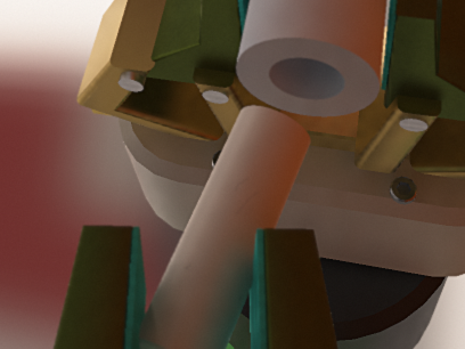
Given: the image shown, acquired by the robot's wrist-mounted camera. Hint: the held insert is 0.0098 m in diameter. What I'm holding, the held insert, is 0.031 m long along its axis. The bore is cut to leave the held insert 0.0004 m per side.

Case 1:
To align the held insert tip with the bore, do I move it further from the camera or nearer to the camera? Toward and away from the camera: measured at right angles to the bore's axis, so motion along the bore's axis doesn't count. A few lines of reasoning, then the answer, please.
Tip at (274, 127), bore at (306, 79)
Gap along the axis ≈ 10.2 mm
Pushed straight in, it lands at (286, 61)
Its miss has a component of 13.7 px nearer to the camera
Scale that way ≈ 3.88 px/mm
Offset = 13.7 / 3.88 = 3.5 mm
Answer: Further
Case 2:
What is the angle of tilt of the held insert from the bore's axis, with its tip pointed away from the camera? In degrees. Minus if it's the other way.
-3
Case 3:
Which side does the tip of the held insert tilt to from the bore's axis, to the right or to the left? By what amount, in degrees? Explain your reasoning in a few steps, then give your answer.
Tip at (274, 127)
20 mm back along its center line: (211, 272)
If it were straight, that would be at (249, 281)
The difference has a component of 39.1 px to the left
At about 8.64 px/mm, that's 39.1 / 8.64 = 4.5 mm
Its rear end leans asin(4.5 / 20) = 13° that way, so its tip points to the right
Answer: Right, 13 deg
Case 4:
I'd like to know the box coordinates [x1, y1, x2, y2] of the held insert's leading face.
[240, 105, 310, 148]
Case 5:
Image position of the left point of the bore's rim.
(269, 72)
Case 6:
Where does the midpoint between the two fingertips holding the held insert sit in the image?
(198, 260)
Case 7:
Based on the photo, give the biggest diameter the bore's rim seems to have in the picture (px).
76 px
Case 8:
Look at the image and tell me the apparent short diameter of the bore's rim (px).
40 px
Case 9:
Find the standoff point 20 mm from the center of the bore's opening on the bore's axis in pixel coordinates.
(286, 215)
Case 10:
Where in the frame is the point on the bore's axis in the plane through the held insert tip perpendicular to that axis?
(296, 144)
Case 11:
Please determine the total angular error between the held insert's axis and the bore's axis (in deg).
13 deg
